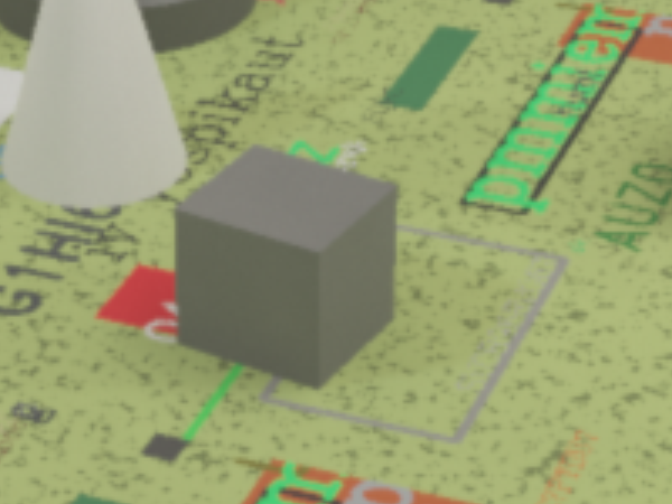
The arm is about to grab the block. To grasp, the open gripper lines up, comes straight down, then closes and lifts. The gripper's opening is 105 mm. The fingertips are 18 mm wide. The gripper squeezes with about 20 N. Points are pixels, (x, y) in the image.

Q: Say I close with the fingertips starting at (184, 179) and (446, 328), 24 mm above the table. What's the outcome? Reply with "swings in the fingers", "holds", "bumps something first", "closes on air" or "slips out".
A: holds
